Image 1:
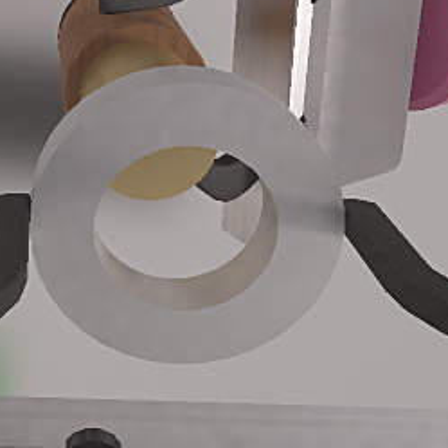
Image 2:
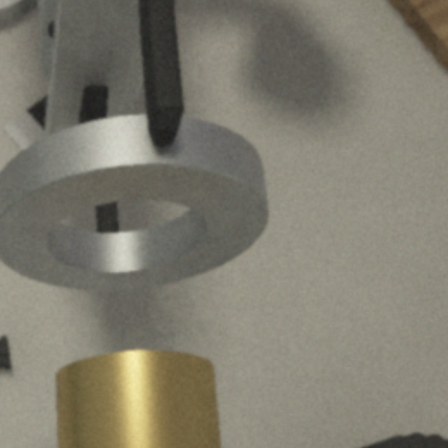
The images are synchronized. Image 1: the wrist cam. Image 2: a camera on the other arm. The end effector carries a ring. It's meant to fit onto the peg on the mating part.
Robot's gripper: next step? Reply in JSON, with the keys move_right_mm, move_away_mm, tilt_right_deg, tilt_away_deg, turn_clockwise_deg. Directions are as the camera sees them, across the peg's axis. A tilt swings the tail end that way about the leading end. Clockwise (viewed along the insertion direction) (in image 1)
{"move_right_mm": -0.5, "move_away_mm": -0.3, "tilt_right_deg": 0, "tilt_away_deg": 0, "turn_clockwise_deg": 0}
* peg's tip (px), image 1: x=151, y=139
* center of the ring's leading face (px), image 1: x=176, y=203
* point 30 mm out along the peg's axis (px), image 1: x=179, y=224
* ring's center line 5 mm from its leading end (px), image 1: x=181, y=219
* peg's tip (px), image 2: x=133, y=373
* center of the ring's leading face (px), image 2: x=125, y=239
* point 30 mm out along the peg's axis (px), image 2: x=123, y=207
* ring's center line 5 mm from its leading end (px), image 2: x=123, y=213
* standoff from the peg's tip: 24 mm
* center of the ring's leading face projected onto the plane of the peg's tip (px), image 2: x=133, y=372
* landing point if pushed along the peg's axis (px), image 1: x=154, y=140
